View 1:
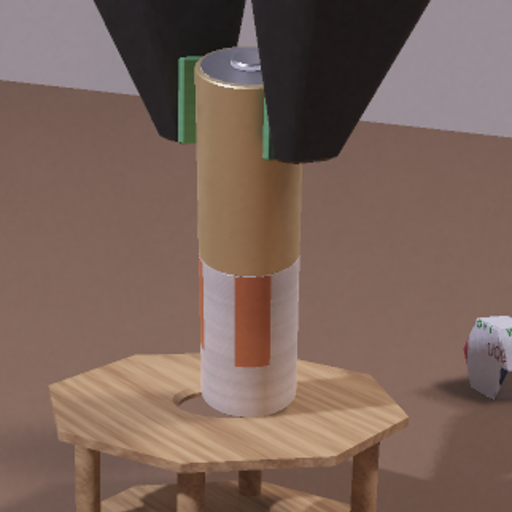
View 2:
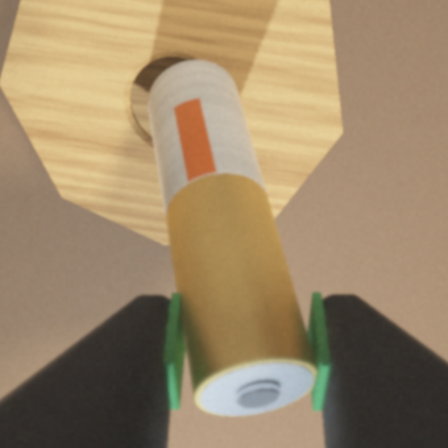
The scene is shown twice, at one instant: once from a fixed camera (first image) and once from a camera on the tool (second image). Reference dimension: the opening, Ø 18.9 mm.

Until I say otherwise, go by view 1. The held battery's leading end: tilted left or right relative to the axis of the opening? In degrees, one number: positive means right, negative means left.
+1
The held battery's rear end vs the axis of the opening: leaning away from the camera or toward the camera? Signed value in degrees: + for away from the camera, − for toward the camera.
-16
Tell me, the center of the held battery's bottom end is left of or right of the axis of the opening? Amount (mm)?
right, 4.2 mm
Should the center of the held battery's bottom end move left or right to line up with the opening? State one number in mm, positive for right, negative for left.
-4.2
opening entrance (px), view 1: (227, 400)
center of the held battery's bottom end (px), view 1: (248, 391)
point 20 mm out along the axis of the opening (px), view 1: (229, 299)
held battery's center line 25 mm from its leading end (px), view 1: (249, 277)
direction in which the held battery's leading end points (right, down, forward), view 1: [-0.02, 0.80, 0.61]
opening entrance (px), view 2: (174, 106)
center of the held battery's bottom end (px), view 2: (193, 102)
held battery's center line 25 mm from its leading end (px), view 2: (212, 191)
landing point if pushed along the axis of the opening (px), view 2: (193, 96)
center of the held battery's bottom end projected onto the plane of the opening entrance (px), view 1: (248, 403)
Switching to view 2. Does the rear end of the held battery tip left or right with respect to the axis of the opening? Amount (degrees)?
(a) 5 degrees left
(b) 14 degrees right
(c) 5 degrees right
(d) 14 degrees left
b
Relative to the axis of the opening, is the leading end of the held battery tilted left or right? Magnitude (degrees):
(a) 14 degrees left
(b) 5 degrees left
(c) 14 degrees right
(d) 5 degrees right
a
